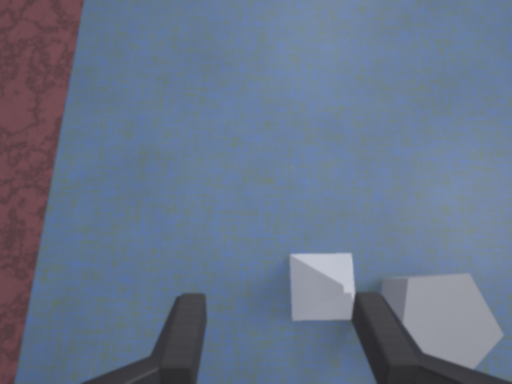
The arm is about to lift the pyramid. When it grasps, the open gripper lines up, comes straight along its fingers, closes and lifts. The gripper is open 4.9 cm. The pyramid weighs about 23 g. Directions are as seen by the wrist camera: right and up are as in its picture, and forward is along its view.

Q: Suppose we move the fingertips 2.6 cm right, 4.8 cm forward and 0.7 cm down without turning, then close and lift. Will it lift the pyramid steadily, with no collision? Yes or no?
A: Yes

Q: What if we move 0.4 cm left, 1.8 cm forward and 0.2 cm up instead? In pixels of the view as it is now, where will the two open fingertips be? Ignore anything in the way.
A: (203, 286) and (329, 285)

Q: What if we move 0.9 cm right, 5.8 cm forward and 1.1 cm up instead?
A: (241, 246) and (336, 246)

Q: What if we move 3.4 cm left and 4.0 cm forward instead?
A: (146, 276) and (253, 276)

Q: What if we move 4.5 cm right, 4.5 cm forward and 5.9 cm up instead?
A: (316, 148) and (419, 148)

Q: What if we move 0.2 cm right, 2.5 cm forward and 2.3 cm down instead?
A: (221, 342) and (340, 341)

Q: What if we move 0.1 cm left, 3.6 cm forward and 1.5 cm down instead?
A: (217, 313) and (327, 312)
